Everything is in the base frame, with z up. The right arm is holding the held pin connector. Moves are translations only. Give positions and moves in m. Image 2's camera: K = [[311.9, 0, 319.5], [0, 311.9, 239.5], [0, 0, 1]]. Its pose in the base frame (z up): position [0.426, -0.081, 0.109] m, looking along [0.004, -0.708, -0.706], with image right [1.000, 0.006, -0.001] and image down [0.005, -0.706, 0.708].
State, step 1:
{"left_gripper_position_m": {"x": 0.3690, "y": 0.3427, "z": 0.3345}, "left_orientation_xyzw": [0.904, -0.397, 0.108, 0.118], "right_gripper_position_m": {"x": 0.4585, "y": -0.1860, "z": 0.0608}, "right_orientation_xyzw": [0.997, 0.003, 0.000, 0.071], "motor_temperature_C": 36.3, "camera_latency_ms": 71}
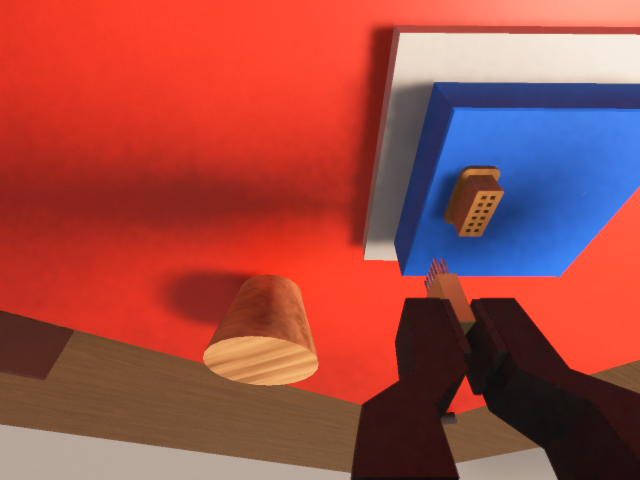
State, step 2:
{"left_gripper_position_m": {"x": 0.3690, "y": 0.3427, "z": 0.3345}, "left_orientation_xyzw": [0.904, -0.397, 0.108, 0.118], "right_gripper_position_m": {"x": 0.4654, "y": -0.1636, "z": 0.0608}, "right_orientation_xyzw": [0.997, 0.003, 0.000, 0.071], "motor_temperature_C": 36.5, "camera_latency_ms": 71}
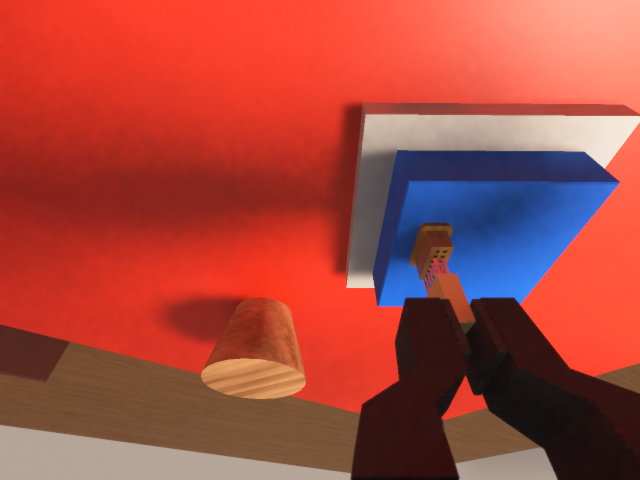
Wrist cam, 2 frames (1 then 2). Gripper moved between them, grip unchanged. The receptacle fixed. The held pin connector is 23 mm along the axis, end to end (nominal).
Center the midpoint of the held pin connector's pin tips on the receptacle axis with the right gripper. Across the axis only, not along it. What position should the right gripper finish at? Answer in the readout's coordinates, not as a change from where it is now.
{"x": 0.4671, "y": -0.1636, "z": 0.0608}
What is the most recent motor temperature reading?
36.5 C
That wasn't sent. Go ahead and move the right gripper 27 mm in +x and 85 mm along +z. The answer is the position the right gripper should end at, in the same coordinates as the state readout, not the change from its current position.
{"x": 0.4924, "y": -0.1636, "z": 0.1458}
